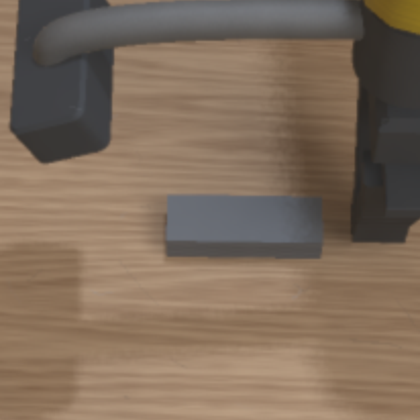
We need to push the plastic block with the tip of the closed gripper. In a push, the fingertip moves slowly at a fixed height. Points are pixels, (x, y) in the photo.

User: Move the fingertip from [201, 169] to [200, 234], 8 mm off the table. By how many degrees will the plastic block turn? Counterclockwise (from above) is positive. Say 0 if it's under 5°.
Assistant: 38
